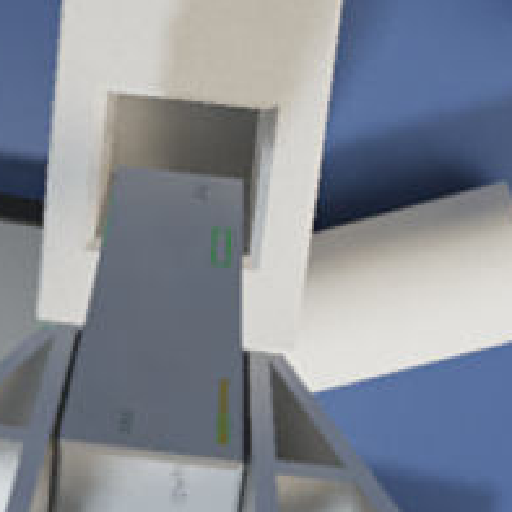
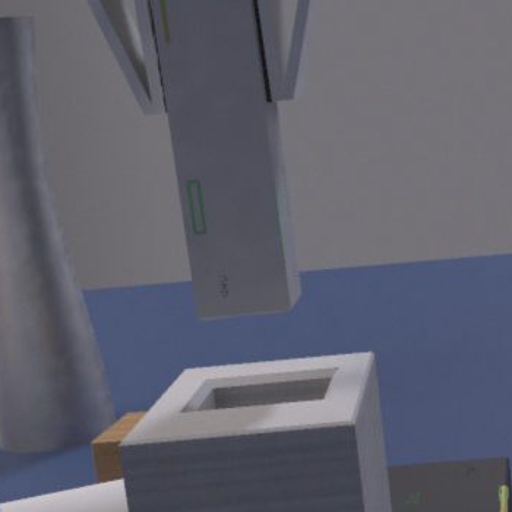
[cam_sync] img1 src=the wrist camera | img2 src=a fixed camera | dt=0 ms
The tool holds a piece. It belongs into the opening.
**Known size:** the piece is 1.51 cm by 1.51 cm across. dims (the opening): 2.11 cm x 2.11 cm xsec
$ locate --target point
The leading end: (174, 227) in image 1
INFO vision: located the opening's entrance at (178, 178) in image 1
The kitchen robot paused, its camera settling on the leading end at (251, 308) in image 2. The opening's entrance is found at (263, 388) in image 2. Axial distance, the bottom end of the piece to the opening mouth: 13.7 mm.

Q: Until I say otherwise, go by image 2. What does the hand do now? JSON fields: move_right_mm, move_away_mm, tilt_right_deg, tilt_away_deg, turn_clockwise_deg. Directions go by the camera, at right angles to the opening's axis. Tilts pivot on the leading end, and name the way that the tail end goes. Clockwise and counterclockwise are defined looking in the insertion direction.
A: {"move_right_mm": 0.2, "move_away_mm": -0.2, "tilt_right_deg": 0, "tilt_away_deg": 0, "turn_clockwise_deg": 0}
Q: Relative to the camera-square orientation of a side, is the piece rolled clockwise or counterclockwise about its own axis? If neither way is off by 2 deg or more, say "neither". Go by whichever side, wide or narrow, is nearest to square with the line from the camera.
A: Clockwise
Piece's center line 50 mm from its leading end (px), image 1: (145, 495)
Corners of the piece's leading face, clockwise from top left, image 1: (122, 167), (239, 181), (226, 287), (111, 273)
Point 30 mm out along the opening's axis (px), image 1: (164, 294)
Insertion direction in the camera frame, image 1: [0.08, -0.23, 0.97]
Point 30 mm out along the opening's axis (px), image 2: (240, 209)
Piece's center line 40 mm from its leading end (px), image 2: (217, 60)
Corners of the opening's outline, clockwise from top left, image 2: (212, 380), (331, 369), (319, 397), (189, 409)
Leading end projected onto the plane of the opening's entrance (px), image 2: (262, 388)
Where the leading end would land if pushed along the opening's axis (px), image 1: (180, 180)
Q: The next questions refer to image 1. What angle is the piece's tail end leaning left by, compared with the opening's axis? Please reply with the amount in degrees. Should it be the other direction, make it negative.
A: 0
